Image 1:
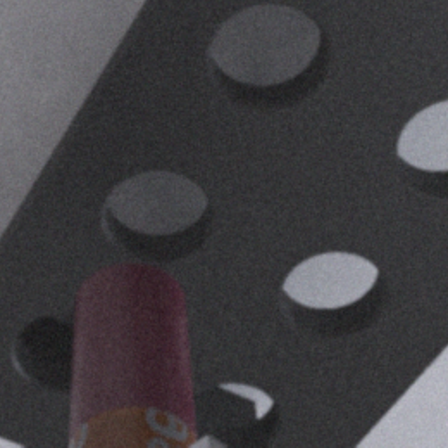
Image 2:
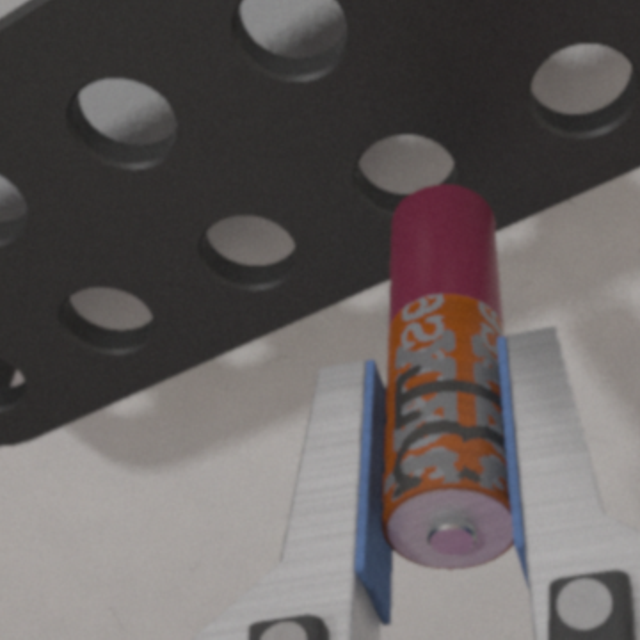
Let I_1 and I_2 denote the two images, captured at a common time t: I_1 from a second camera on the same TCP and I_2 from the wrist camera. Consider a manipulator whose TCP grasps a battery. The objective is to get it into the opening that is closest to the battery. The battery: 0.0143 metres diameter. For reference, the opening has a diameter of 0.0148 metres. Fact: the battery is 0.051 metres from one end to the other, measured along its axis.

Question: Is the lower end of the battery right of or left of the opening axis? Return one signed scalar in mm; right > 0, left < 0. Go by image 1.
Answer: -3.7
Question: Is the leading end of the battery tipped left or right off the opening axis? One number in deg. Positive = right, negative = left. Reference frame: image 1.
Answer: -2
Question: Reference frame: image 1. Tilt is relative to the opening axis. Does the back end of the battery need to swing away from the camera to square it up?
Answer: No
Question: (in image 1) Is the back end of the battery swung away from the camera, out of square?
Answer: Yes
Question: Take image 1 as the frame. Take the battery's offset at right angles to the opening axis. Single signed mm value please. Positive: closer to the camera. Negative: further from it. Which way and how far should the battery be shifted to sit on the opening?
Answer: 3.9
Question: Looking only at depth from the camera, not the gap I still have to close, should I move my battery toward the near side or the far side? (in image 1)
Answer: Toward the near side.
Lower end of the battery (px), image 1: [130, 302]
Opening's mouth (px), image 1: [158, 217]
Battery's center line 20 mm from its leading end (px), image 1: [132, 433]
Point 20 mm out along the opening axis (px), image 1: [159, 323]
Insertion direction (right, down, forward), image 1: [0.01, -0.44, 0.90]
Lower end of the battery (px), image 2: [443, 224]
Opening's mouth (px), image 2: [406, 177]
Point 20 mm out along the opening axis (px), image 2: [406, 270]
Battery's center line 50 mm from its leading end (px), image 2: [451, 530]
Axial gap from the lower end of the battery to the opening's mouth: 12.3 mm
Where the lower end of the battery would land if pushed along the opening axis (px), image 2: [441, 169]
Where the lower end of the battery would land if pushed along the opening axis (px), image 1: [131, 239]
